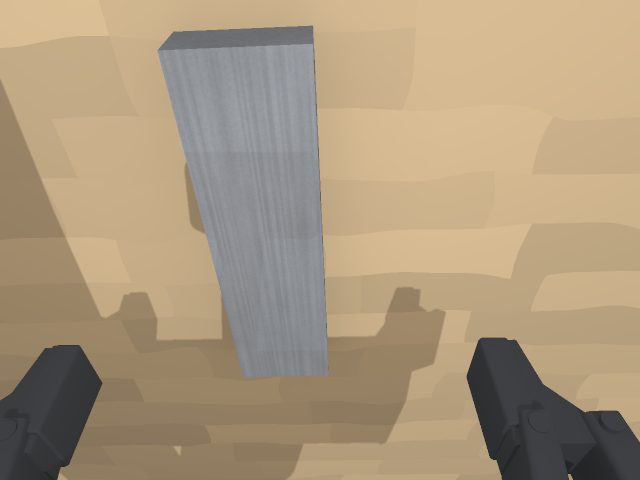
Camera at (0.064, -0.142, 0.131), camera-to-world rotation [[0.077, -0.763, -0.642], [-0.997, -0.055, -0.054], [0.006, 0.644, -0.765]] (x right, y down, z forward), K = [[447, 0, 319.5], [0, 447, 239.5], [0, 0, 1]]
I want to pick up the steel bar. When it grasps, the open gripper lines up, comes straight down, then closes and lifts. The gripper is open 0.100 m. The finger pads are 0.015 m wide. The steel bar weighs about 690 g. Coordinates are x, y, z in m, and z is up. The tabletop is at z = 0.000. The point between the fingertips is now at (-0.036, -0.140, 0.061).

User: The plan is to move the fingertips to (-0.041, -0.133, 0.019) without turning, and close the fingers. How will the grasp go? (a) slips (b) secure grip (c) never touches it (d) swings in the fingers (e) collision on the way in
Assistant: c

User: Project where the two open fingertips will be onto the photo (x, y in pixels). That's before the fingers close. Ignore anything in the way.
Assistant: (121, 266) and (414, 260)

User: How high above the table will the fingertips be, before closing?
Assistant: 0.019 m
